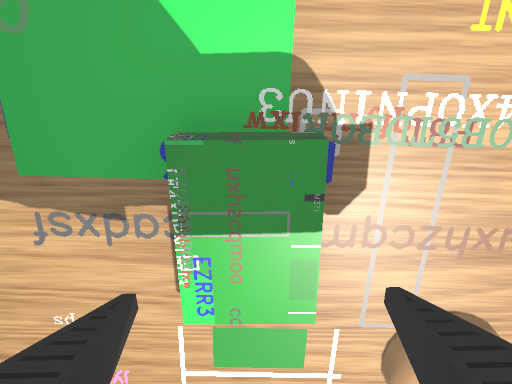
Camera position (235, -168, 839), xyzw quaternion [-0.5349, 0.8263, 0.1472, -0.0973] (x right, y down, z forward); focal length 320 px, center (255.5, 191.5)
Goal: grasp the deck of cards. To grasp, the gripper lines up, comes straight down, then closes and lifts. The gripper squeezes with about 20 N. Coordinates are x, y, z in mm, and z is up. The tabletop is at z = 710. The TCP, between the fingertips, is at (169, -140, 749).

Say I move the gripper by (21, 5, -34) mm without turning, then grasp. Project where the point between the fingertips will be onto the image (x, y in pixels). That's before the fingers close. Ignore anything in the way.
(229, 211)

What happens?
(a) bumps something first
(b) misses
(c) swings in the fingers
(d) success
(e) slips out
d

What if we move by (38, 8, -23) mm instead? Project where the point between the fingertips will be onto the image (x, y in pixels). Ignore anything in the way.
(198, 188)

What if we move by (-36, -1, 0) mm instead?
(302, 368)
